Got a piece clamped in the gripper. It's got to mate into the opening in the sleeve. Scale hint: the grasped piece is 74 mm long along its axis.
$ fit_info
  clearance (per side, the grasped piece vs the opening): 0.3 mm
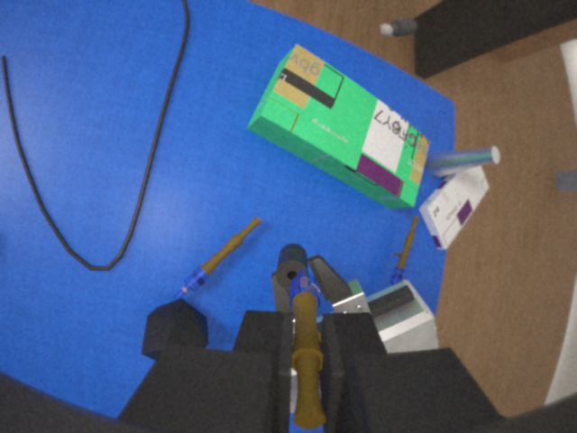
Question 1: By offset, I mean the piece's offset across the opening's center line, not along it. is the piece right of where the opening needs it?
yes
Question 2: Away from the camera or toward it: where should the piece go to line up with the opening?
Away from it
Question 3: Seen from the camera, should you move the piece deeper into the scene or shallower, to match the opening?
Deeper
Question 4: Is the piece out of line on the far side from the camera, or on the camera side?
On the camera side, 5.3 mm.
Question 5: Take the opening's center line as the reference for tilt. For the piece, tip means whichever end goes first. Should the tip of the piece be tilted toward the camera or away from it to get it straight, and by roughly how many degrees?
Toward the camera, 1.6°
